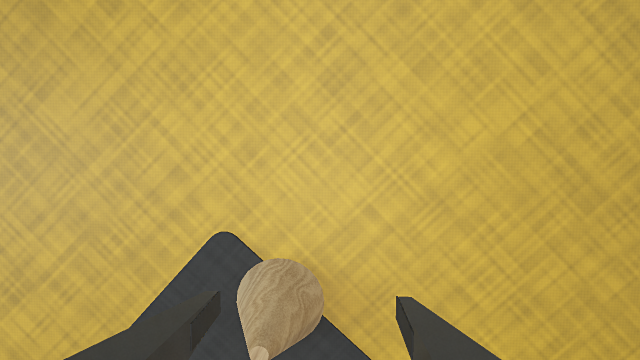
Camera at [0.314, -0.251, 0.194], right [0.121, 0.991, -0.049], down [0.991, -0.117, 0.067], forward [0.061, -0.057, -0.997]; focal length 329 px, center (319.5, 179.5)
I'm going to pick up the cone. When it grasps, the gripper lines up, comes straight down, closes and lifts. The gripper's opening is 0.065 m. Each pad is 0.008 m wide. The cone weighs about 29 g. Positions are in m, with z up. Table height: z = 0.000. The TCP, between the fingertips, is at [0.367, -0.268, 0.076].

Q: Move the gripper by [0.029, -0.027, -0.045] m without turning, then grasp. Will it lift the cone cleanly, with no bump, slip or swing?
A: Yes
